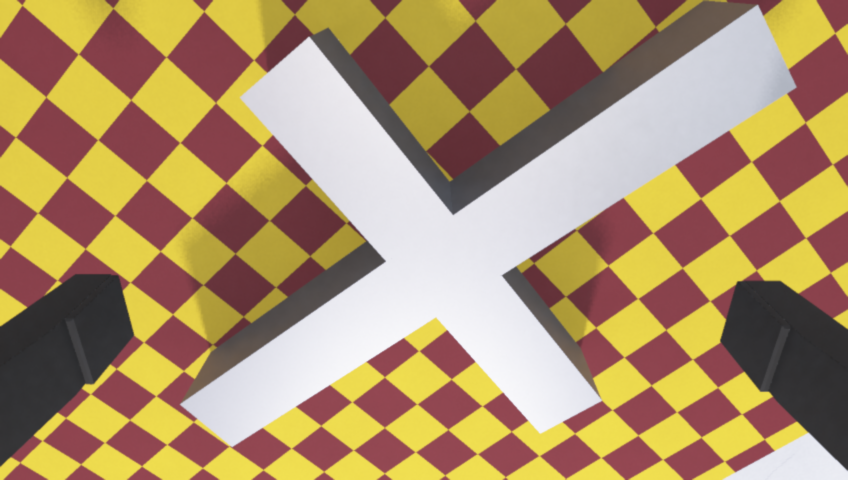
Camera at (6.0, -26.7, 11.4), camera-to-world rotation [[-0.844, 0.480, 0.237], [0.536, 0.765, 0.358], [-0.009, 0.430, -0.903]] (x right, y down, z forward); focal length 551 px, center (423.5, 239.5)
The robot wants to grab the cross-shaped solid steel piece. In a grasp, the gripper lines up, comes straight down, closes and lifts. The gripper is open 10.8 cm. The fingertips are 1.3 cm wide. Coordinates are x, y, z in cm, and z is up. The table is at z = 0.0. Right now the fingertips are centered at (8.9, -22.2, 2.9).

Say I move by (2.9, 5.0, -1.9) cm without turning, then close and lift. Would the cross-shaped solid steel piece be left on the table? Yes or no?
Yes

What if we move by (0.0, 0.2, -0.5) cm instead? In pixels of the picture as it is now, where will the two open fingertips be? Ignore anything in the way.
(147, 296) and (716, 302)

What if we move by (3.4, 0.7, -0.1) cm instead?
(36, 402) and (573, 408)

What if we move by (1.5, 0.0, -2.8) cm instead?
(141, 270) and (607, 275)
